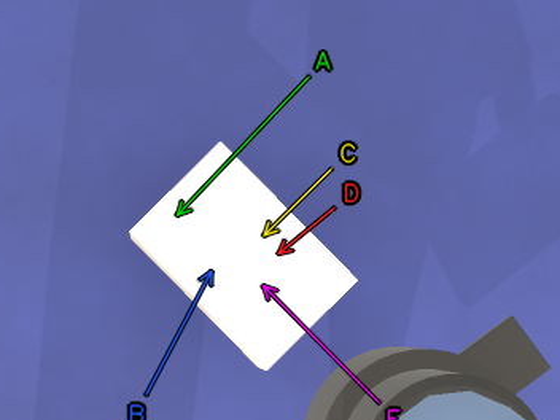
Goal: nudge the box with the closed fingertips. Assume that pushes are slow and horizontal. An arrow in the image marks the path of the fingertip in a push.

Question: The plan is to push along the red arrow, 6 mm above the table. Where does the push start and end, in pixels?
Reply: From (334, 208) to (278, 253)

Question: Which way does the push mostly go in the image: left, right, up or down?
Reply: left

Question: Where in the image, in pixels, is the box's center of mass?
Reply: (240, 258)

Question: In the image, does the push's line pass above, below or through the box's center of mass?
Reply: Below it

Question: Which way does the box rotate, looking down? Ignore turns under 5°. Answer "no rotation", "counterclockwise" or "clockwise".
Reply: clockwise
